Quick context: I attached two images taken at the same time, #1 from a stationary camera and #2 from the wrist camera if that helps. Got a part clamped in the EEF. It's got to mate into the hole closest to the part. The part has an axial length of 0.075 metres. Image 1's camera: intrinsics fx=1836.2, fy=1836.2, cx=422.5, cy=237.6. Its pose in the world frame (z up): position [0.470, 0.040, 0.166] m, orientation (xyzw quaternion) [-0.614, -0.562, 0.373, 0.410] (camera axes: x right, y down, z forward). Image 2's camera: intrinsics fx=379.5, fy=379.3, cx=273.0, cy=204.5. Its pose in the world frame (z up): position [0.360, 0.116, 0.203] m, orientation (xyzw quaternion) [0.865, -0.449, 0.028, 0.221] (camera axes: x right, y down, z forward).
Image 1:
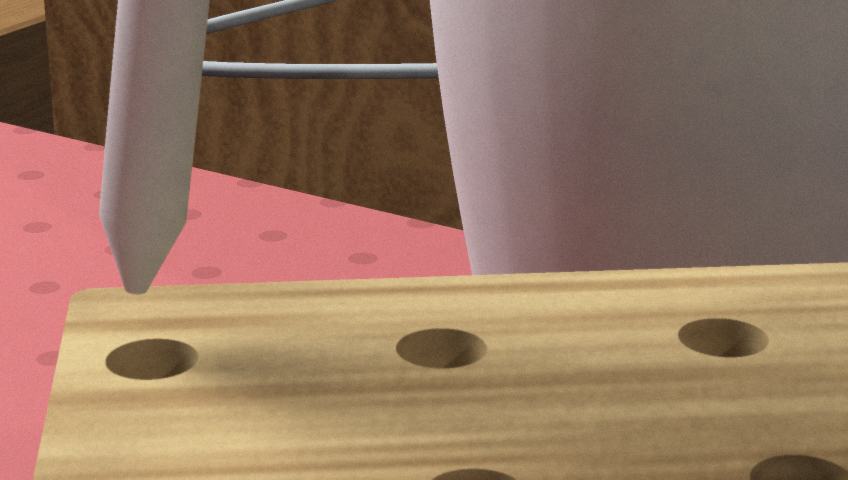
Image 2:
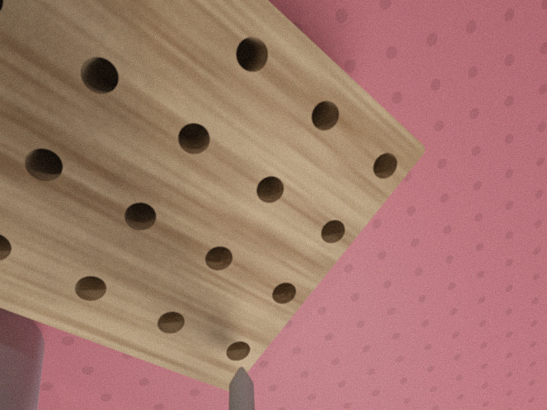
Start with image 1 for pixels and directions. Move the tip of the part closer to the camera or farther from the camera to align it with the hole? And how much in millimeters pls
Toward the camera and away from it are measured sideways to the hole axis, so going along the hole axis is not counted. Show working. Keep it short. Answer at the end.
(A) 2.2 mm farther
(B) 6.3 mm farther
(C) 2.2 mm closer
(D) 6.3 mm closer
Image 1: leading end at [135, 290], hole at [152, 358]
Image 2: leading end at [241, 369], hole at [238, 351]
Let g be the gap along the axis, d the offset away from image 1's camera, and s the offset to the right in image 1
s ≈ -1.4 mm
In image 1 it looks 8.1 mm out along the axis: 0.9 g + 0.44 d = 8.1
In image 2 it looks -0.4 mm across the axis (right is positive): -0.67 d - 0.75 s = -0.4
Solving: g = 7.9 mm, d = 2.2 mm
Final answer: C
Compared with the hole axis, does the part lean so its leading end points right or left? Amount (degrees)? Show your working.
Leading end at [135, 290]
30 mm back along its center line: [160, 40]
If it were straight, that would be at [120, 44]
The difference has a component of 40.0 px right
At about 9.05 px/mm, that's 40.0 / 9.05 = 4.4 mm
Its back end leans asin(4.4 / 30) = 8° that way, so its leading end points left
Final answer: 8 deg left
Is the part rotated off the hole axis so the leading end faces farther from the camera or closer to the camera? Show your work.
If it were straight, the part would be seen about 66° from end-on
It's seen about 70° from end-on
Its back end leans 70 - 66 = 4° farther from the camera, so its leading end points closer to the camera
Final answer: Closer
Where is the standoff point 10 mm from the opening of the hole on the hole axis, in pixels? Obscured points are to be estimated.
[147, 281]
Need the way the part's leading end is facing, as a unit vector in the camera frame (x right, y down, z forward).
[-0.14, 0.95, 0.30]
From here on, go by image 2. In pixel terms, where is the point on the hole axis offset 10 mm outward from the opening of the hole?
[242, 367]
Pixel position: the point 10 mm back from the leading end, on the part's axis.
[241, 387]
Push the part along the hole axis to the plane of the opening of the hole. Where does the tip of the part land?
[238, 355]
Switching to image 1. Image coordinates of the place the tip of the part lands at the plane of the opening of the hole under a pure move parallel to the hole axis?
[139, 351]
